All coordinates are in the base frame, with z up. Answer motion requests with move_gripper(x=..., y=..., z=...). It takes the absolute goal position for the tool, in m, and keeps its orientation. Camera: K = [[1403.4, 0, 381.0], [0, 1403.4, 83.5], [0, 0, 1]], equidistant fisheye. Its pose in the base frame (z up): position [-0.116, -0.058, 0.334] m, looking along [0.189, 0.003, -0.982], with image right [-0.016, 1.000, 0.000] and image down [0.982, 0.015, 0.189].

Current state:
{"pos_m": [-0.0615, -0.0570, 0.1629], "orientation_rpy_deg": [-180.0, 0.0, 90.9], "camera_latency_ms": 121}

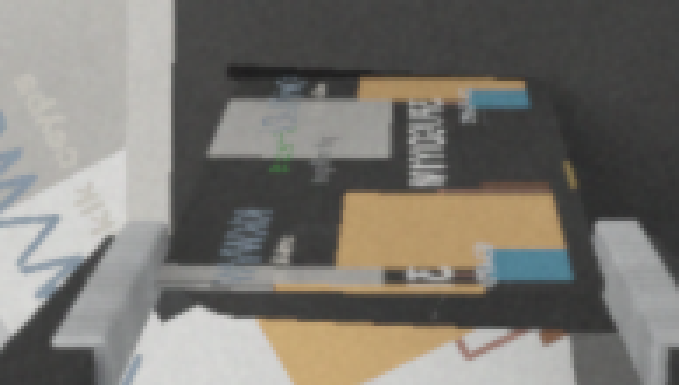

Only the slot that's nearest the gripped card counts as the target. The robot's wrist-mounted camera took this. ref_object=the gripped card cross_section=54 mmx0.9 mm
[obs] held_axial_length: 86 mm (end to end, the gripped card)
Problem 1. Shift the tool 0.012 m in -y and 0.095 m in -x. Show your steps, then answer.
Now at [-0.0615, -0.0570, 0.1629]
Move by [-0.0950, -0.0120, 0.0000]
x: -0.0615 - 0.0950 = -0.1565
y: -0.0570 - 0.0120 = -0.0690
z: 0.1629 + 0.0000 = 0.1629
So: move_gripper(x=-0.1565, y=-0.0690, z=0.1629)
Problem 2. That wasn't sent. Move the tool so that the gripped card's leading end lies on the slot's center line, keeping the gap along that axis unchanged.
move_gripper(x=-0.0613, y=-0.0587, z=0.1629)
